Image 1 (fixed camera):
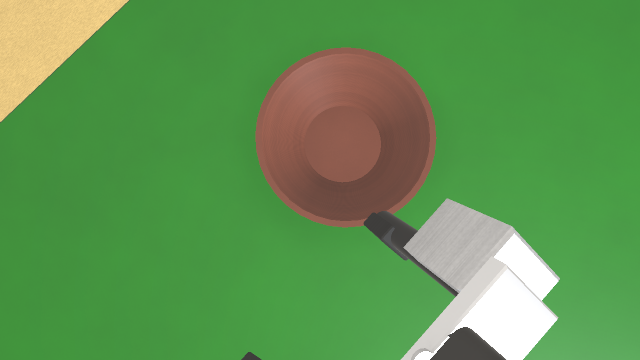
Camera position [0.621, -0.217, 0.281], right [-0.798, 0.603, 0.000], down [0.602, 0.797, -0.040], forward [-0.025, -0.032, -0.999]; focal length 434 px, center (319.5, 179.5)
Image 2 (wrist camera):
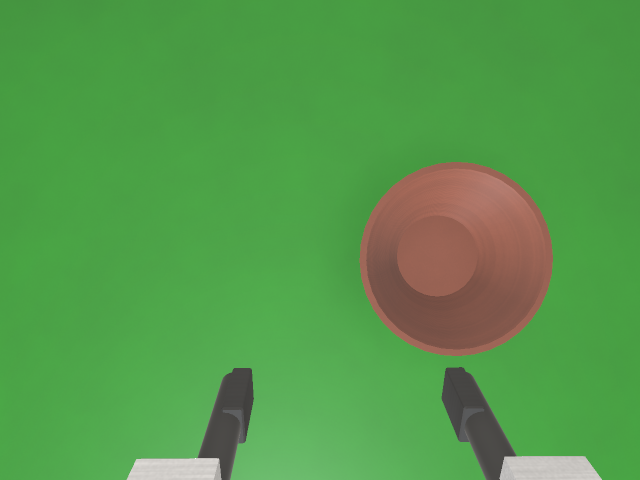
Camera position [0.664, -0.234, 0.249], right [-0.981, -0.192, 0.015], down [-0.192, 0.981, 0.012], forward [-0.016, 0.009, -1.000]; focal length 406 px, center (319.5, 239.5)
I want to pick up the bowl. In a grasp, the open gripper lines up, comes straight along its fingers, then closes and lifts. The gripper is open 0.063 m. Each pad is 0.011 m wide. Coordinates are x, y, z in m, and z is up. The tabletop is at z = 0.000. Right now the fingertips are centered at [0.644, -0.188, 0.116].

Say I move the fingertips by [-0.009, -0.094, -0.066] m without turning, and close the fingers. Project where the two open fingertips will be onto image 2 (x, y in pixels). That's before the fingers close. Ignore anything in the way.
[328, 151] and [456, 152]

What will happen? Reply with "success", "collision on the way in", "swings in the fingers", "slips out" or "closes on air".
closes on air

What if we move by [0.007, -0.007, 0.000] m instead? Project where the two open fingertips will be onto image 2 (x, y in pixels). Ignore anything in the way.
[236, 359] and [426, 359]

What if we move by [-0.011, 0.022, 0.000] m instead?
[273, 454] and [462, 453]

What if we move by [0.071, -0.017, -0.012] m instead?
[72, 287] and [249, 287]

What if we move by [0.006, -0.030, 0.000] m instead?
[251, 292] and [441, 292]
